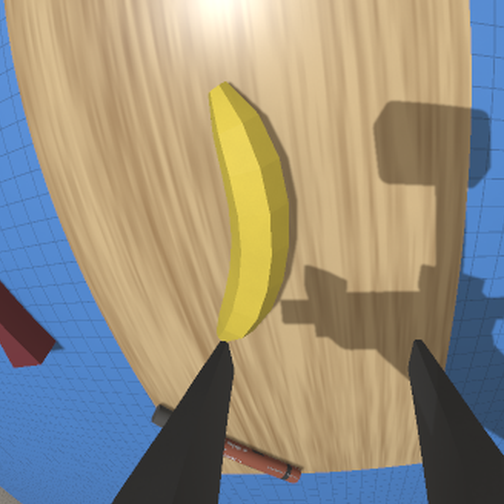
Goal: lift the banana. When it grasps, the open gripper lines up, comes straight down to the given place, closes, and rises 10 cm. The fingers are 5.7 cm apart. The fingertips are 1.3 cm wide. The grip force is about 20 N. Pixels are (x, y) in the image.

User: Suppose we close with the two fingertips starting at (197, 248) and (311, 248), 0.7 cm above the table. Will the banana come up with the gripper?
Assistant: Yes.
